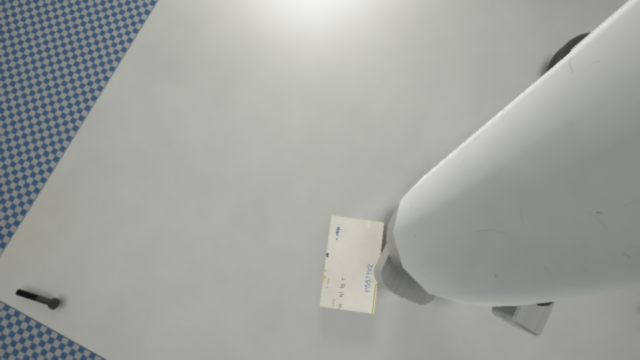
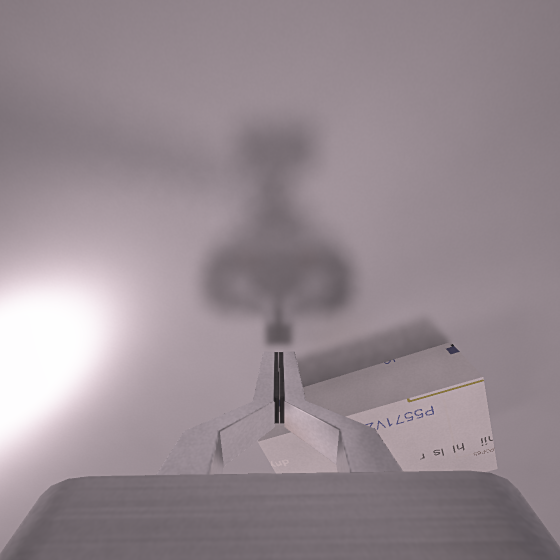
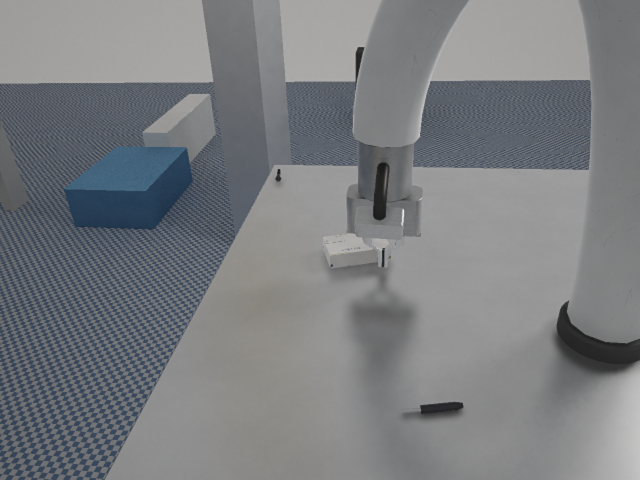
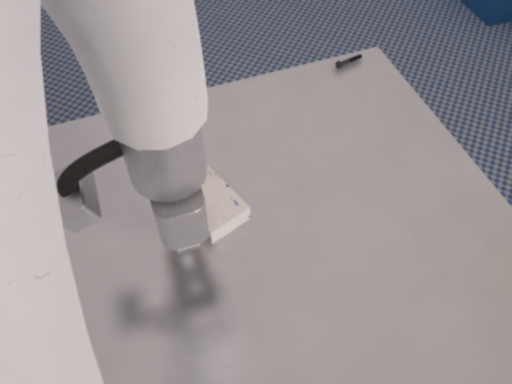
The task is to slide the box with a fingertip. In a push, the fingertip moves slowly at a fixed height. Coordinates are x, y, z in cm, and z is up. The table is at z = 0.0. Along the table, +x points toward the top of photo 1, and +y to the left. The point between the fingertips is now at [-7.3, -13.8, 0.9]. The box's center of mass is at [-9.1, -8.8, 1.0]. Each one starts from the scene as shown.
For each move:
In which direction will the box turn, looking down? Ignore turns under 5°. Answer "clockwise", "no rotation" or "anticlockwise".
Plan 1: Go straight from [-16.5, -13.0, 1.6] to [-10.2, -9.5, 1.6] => clockwise
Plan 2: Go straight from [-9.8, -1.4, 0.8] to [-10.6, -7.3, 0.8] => anticlockwise
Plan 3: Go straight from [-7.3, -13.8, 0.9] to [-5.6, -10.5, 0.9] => anticlockwise
